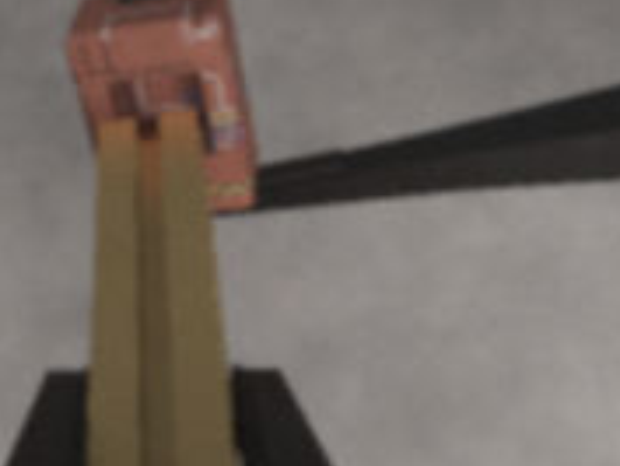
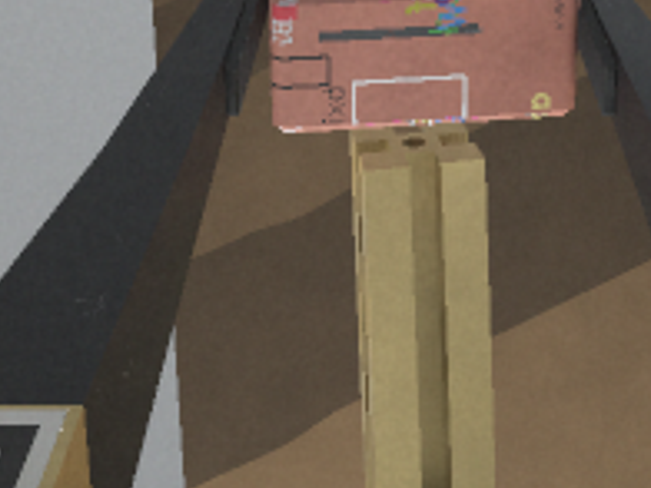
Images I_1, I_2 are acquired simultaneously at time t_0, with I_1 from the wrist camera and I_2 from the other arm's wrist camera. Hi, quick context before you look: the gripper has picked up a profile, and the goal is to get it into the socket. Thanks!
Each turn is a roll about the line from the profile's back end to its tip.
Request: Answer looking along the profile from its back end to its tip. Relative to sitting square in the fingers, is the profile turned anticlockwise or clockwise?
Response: anticlockwise

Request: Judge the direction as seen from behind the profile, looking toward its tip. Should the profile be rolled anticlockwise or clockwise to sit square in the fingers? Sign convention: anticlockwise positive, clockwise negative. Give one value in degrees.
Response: -10

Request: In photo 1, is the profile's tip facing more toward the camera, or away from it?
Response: away
